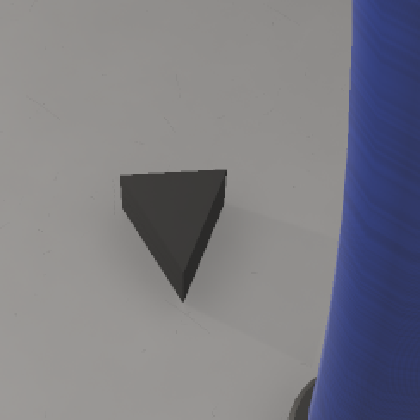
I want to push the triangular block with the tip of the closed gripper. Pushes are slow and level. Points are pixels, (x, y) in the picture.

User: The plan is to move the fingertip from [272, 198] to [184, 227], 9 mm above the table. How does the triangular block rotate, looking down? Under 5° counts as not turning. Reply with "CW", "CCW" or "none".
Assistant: CCW
